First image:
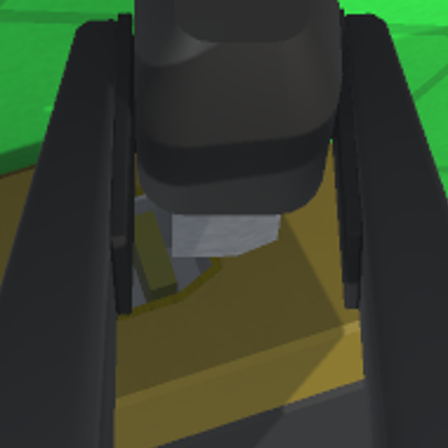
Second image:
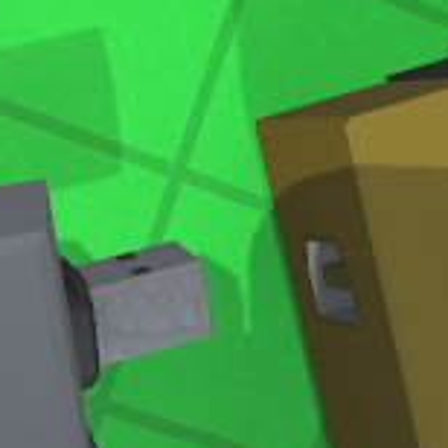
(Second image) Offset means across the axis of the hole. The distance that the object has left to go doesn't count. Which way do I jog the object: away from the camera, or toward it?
away
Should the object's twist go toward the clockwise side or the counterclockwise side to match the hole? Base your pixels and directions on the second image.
counterclockwise
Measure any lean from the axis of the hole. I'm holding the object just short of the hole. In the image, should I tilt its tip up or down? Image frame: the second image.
Up
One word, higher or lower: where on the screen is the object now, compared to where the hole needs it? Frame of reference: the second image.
higher
